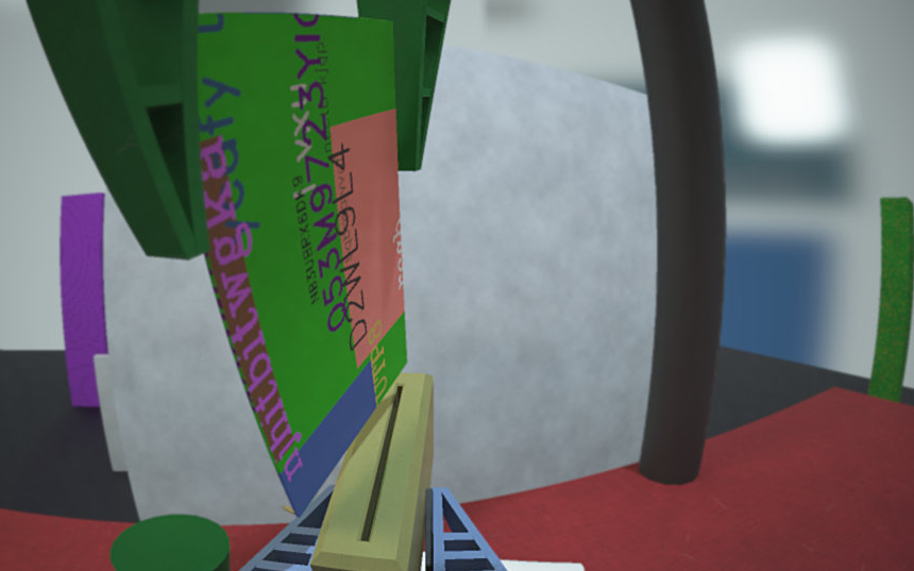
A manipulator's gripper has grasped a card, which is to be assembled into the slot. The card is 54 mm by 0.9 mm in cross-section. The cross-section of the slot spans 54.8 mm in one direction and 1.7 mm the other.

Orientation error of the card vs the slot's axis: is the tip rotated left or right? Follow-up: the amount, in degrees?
right, 1°
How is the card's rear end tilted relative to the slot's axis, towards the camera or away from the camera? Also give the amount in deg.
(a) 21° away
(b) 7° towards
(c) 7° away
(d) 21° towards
b
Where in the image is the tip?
(359, 429)
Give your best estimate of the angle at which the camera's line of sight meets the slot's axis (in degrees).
47°
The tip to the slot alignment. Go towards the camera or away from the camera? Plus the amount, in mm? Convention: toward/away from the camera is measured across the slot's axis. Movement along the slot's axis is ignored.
towards, 1.2 mm
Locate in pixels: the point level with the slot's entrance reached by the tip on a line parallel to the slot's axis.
(362, 447)
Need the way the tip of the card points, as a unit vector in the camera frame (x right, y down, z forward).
[0.01, 0.85, 0.53]
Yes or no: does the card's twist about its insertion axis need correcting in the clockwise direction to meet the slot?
No
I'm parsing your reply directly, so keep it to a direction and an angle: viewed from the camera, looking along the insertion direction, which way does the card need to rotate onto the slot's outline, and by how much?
counterclockwise 17°
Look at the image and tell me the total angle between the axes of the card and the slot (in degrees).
7°
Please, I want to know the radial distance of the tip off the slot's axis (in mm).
5.7 mm
